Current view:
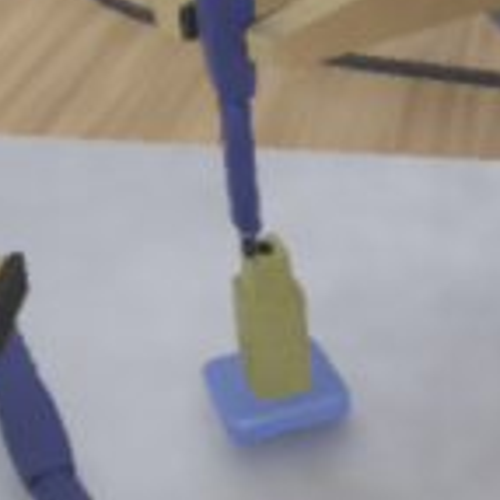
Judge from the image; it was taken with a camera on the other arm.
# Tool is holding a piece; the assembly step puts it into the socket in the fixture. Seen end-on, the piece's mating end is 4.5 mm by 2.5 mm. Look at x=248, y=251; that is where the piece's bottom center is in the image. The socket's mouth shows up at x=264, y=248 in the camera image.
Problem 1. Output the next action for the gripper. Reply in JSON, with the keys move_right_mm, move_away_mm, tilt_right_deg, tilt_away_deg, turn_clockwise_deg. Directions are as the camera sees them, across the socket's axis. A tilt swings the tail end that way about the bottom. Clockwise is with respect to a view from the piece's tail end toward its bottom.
{"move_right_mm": 2.7, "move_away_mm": 6.5, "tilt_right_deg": 1, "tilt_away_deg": 6, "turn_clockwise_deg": -1}
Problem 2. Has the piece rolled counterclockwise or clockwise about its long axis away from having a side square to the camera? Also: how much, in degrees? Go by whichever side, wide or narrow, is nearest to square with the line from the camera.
Can't tell exactly from this view: probably between 16 degrees clockwise and 43 degrees counterclockwise. A closer look or another angle would help.
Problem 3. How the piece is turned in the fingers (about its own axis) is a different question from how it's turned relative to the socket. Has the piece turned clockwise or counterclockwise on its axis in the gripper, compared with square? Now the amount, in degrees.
Hard to tell from this view: somewhere between 38 degrees clockwise and 22 degrees counterclockwise. A closer look or another angle would help.
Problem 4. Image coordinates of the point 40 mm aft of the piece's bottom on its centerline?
x=227, y=36
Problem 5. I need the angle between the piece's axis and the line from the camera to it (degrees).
54 degrees
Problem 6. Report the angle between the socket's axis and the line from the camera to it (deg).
60 degrees
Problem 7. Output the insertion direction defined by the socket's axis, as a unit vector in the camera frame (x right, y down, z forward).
[0.03, 0.89, 0.45]
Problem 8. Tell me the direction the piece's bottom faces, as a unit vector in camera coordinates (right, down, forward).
[0.03, 0.84, 0.54]
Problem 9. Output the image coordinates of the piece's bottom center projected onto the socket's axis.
x=263, y=230
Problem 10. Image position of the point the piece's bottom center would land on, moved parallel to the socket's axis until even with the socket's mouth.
x=250, y=269
